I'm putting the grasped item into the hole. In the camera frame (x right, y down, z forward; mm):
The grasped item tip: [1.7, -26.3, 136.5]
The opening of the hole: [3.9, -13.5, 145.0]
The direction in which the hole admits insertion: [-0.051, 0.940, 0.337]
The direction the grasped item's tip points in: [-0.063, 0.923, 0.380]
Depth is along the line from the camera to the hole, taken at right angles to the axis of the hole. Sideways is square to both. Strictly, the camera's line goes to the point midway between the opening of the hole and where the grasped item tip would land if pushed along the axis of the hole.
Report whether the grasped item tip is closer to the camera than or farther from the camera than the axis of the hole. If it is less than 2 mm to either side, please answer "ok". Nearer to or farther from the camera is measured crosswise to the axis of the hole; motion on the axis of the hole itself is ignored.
Closer

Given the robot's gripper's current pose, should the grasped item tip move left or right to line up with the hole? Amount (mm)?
Right, 2.9 mm

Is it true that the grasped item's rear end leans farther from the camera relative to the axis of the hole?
No

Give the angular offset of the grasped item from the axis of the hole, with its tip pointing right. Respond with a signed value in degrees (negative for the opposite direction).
-1
